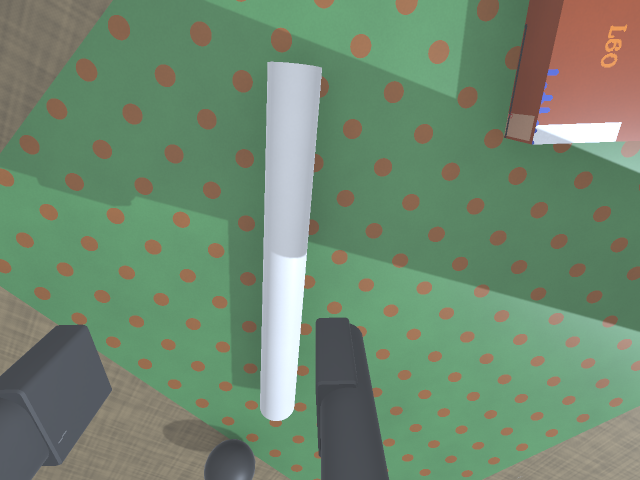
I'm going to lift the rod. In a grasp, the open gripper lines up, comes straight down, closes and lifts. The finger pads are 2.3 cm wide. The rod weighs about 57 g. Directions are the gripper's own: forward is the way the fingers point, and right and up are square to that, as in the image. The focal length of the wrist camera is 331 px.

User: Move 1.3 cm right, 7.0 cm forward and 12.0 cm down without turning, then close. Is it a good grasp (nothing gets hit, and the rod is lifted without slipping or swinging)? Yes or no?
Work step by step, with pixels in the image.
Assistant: Open fingertips: (242, 421) and (342, 418)
Their height above the table: 0.8 cm
Way in: clear.
Between the pads: nothing. They close 0.3 cm to the side of it.
Answer: No

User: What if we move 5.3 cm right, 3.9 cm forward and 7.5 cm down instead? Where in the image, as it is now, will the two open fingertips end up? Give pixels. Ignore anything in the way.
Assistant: (299, 414) and (428, 410)

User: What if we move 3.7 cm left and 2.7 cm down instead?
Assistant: (16, 425) and (208, 420)

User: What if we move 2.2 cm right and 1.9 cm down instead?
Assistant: (188, 402) and (388, 396)
